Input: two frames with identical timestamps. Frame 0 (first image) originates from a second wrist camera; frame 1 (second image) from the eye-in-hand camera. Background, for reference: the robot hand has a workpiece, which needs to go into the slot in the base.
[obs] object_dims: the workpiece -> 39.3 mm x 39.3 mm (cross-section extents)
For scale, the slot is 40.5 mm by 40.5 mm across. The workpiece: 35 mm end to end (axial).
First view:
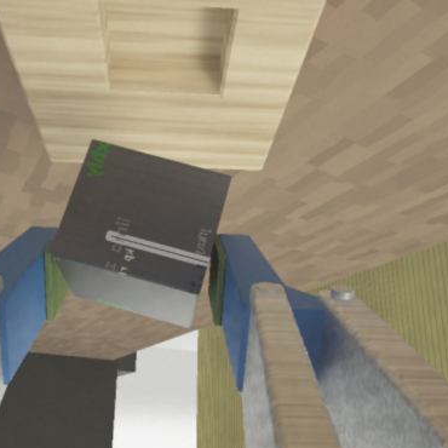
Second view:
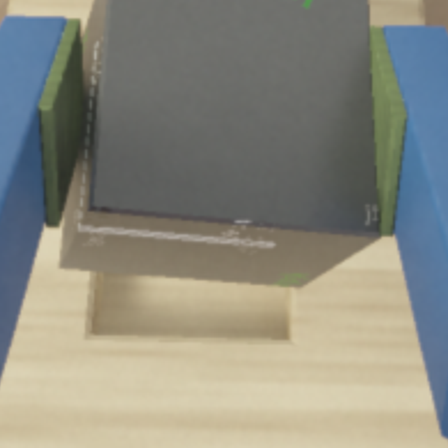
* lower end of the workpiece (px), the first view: [161, 189]
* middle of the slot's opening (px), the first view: [165, 56]
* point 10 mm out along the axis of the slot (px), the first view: [164, 81]
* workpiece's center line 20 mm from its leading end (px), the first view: [142, 248]
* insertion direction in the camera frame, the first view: [0.03, -0.96, 0.29]
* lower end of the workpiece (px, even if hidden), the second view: [187, 160]
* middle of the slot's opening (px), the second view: [194, 236]
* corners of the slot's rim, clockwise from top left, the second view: [106, 142], [289, 147], [291, 338], [90, 333]
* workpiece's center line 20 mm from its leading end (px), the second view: [216, 119]
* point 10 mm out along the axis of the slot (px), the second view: [193, 223]
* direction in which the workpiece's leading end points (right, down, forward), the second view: [-0.25, 0.45, 0.86]
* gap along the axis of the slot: 49.2 mm
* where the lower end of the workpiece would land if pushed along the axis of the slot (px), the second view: [192, 236]
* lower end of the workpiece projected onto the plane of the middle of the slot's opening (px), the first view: [166, 56]

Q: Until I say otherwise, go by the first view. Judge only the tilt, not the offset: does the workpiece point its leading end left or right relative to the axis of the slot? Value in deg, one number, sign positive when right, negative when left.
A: 14

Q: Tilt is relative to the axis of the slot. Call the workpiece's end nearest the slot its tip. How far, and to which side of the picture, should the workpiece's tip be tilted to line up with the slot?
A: 14° to the left

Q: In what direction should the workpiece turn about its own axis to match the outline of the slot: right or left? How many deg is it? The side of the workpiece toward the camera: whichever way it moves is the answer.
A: 0 deg

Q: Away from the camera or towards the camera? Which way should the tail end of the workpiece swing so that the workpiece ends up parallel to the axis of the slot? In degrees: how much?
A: 0 deg
